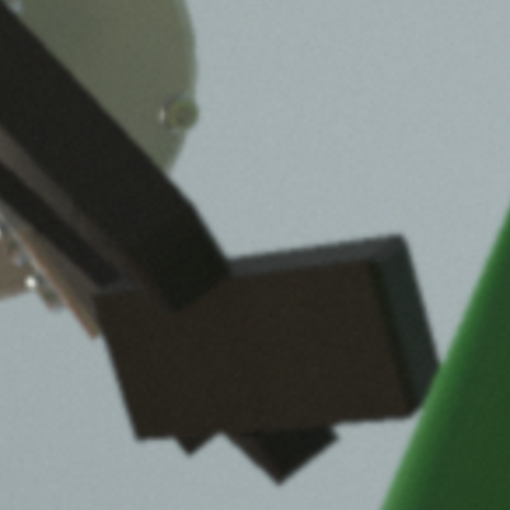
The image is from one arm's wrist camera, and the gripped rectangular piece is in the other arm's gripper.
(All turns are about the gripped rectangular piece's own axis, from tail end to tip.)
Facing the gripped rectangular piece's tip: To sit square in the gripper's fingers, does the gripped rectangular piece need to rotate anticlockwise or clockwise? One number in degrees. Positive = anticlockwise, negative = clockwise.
22
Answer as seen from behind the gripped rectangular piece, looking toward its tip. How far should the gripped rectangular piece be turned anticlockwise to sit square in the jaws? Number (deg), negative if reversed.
-22
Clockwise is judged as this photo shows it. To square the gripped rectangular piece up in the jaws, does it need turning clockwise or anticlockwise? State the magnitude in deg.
22° anticlockwise
